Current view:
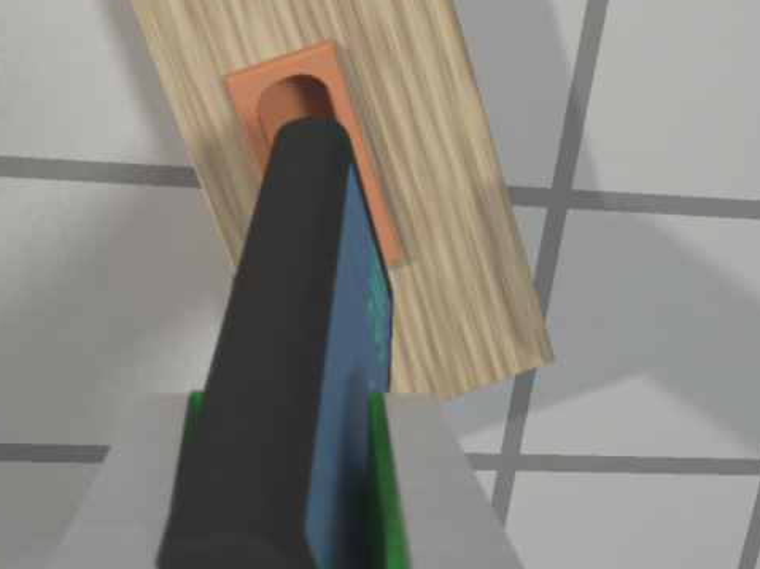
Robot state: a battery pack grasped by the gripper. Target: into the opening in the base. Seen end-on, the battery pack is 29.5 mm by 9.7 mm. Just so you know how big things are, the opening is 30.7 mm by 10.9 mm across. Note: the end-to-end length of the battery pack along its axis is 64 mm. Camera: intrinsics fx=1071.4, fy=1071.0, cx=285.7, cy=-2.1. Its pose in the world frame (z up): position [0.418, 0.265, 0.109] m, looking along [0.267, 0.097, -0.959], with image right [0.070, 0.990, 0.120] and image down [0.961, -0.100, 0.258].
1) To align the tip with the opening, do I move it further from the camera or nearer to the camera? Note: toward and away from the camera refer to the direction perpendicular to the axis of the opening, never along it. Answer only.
Further

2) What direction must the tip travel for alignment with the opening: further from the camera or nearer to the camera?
Further

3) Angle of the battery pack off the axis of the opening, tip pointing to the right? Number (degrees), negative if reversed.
+14

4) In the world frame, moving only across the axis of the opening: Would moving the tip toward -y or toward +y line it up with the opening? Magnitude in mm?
+y, 0.6 mm

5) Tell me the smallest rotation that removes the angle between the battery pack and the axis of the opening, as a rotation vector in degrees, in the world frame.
[-14, -3, 0]

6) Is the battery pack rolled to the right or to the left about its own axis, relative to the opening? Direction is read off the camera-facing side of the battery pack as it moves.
Right

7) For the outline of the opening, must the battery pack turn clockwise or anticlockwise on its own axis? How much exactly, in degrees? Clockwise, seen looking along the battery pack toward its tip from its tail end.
Anticlockwise, 2 degrees

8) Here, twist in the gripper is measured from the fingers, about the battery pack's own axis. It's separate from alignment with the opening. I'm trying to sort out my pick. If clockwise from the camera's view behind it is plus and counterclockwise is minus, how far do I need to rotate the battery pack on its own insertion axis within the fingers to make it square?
15°

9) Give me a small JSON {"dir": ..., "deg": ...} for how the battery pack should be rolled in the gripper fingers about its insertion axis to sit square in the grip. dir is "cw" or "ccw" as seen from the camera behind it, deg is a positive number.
{"dir": "cw", "deg": 15}

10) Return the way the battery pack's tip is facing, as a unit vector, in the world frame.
[-0.05, 0.24, -0.97]
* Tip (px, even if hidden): (334, 220)
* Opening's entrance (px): (317, 173)
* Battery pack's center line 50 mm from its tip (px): (290, 539)
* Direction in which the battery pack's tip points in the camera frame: [0.11, -0.32, 0.94]
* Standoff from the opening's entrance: 19.7 mm
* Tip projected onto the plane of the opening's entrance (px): (312, 157)
